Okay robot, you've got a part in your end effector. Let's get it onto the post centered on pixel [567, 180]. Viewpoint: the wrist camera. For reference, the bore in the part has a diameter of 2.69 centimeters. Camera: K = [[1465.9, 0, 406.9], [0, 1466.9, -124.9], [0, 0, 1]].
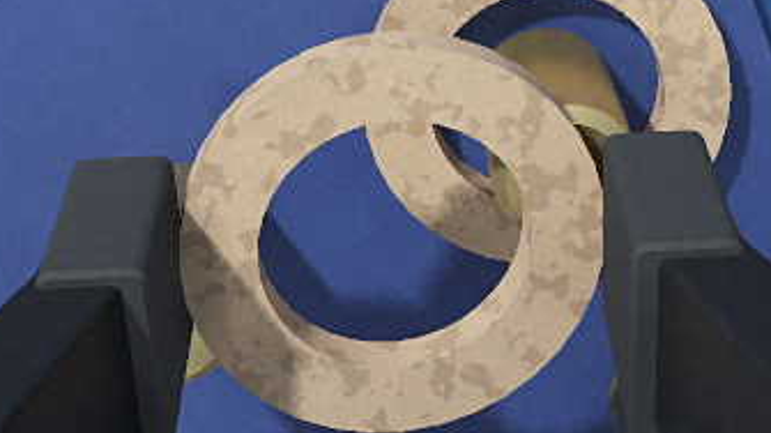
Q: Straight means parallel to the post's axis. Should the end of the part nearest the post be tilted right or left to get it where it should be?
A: right
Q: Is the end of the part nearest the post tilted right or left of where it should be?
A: left
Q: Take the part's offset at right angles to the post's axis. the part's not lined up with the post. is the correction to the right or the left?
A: to the right
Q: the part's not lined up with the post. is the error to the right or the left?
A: to the left
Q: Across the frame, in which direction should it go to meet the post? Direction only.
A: right
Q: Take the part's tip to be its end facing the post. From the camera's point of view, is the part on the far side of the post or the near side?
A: The far side
